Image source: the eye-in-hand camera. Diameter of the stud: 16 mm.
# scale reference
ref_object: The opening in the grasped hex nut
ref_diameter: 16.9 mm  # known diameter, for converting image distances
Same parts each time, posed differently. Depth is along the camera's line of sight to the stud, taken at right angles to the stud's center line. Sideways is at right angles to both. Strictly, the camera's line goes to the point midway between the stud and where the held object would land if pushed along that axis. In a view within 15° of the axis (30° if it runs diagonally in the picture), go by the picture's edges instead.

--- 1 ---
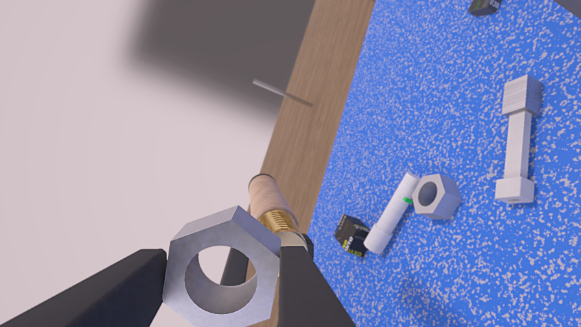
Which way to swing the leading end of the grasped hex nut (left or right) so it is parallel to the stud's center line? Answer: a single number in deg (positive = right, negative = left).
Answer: -6

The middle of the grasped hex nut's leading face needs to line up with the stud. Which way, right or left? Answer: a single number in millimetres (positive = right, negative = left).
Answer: 15.4

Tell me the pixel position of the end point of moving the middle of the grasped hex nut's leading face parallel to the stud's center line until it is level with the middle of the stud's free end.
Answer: (230, 244)

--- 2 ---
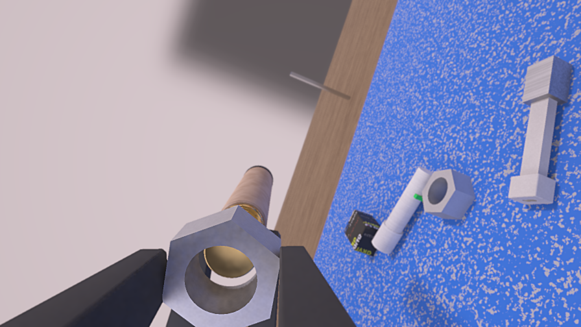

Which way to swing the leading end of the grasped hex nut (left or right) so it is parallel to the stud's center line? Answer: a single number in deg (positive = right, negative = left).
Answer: 0

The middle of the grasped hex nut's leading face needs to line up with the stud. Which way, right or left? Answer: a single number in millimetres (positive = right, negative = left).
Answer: 0.0

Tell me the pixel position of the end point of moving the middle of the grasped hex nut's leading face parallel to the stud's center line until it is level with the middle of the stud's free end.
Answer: (231, 252)

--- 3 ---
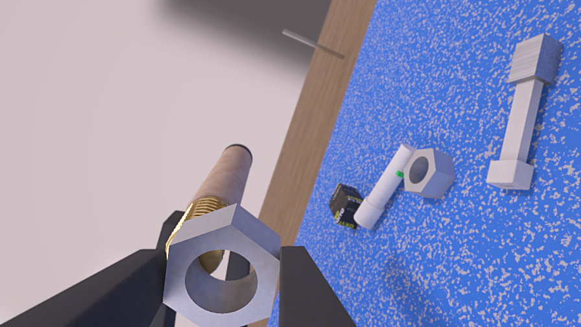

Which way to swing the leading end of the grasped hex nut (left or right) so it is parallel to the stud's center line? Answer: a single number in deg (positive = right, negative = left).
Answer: 0

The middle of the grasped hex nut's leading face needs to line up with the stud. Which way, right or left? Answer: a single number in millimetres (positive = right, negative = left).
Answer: -8.9

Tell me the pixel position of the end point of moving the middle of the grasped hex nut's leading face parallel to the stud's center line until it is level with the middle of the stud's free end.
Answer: (229, 251)

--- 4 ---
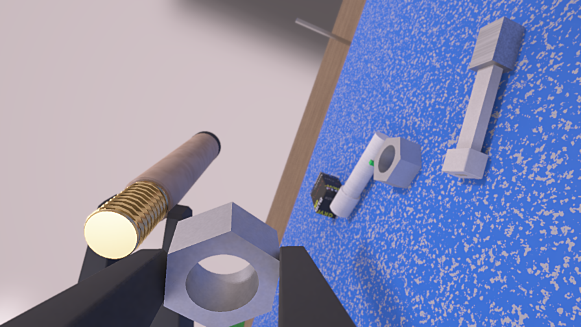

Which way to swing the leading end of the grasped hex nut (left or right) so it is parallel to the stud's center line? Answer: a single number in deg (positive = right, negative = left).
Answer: 10

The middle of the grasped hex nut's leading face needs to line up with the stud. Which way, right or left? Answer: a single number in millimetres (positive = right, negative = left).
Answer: -27.5

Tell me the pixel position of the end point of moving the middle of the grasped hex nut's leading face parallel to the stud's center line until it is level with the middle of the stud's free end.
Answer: (227, 241)

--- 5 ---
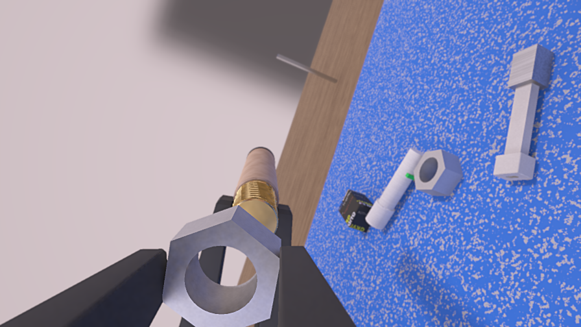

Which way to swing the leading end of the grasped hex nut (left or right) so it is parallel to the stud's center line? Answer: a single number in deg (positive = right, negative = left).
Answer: -3

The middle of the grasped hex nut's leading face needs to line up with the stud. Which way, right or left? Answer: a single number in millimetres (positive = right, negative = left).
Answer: 5.0

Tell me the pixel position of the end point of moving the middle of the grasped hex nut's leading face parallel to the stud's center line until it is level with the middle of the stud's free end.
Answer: (234, 235)

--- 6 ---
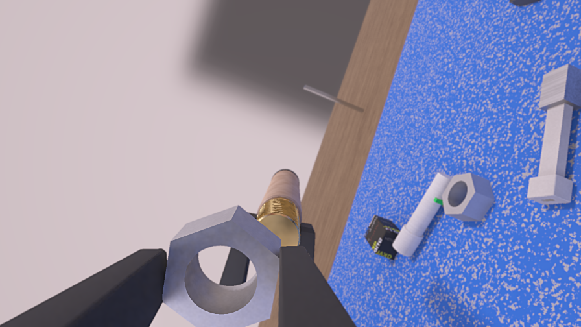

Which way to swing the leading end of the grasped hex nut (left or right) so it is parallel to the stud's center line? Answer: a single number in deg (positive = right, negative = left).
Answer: 3

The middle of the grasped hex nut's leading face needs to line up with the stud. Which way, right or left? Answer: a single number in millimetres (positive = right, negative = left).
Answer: 10.8

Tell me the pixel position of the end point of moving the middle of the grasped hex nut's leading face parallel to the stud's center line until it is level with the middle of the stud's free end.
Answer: (238, 239)

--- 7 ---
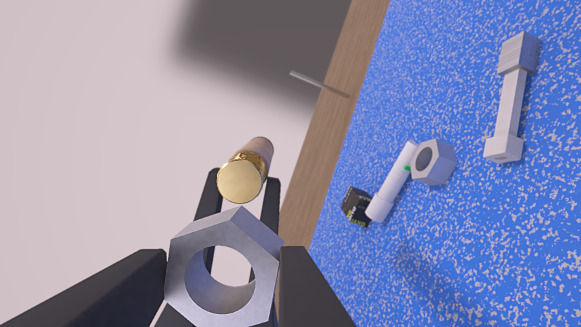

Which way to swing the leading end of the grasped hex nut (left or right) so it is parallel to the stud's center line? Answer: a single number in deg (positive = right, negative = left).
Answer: -5

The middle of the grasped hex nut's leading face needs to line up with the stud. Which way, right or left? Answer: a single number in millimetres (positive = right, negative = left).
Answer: -7.6

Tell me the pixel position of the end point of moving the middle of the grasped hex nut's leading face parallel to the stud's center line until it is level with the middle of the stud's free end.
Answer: (243, 228)

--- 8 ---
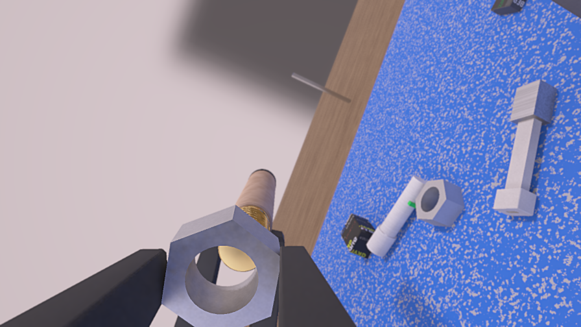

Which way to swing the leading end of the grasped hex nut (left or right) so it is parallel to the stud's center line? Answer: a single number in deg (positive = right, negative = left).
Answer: 4

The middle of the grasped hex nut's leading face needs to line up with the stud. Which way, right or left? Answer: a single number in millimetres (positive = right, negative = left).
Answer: 3.6

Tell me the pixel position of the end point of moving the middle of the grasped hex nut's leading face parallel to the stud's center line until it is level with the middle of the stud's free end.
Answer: (234, 237)
